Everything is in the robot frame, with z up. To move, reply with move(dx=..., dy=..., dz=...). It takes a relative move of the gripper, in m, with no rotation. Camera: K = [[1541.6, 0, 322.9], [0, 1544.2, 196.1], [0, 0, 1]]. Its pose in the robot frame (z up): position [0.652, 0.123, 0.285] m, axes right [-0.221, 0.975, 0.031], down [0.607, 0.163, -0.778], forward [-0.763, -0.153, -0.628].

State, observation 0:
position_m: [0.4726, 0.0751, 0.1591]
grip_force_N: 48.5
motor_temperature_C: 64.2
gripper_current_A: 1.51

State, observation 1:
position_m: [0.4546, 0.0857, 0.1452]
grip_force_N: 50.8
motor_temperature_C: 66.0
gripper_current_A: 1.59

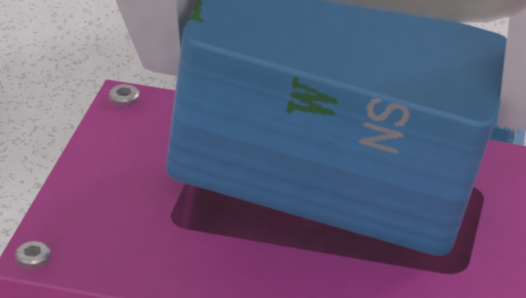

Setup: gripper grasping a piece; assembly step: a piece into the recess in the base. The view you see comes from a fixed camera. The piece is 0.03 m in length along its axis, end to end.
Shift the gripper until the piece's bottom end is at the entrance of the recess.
move(dx=0.0023, dy=0.0022, dz=-0.0048)

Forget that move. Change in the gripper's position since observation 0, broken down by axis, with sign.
[-0.0180, 0.0106, -0.0139]
